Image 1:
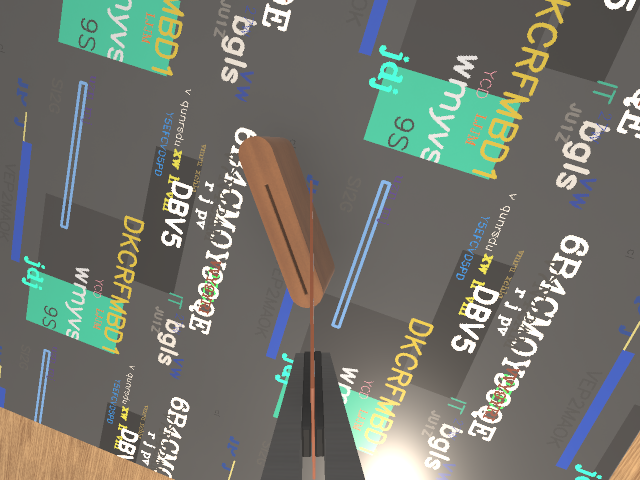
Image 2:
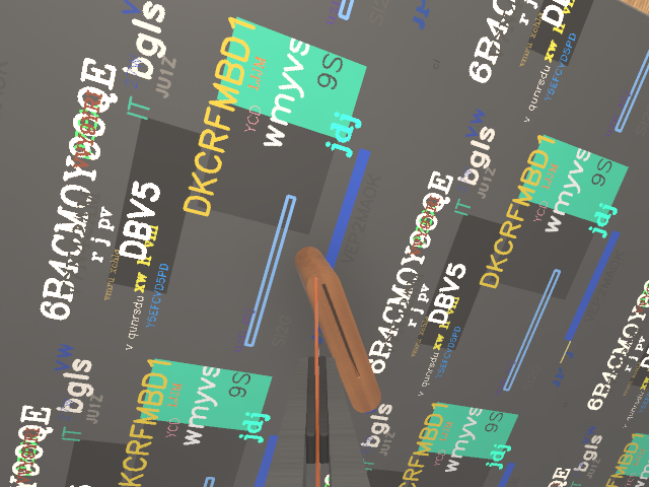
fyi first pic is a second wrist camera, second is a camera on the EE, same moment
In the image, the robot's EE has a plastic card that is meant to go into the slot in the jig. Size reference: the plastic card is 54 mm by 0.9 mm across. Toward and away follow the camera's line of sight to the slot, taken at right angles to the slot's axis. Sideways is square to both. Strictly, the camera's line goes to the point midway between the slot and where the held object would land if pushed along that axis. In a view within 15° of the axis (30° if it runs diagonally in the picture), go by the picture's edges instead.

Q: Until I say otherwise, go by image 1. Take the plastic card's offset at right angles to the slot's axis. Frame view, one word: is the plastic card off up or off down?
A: up
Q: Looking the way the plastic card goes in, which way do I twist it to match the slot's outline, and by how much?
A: Counterclockwise, 22°
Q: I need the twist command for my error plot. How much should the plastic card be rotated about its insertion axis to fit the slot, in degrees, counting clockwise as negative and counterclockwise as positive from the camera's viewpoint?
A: 22°
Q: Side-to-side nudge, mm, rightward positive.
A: -14.3 mm
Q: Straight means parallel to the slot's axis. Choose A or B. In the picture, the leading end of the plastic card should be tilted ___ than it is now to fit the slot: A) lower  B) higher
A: A
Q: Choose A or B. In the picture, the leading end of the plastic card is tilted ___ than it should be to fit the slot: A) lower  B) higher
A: B
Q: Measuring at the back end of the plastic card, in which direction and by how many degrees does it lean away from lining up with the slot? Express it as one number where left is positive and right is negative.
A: -10°
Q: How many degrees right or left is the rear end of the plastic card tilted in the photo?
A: 10° right.
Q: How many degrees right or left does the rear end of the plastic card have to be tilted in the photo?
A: 10° left.
